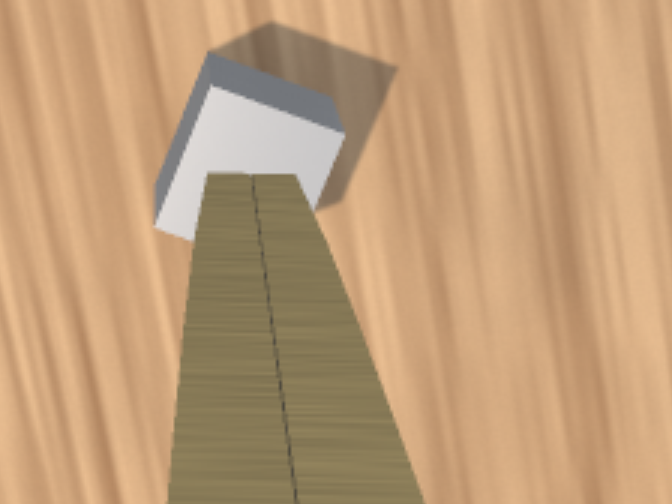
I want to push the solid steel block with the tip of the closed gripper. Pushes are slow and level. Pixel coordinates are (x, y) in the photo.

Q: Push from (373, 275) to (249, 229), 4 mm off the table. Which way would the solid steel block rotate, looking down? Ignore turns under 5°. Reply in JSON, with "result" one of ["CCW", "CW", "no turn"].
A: {"result": "CW"}
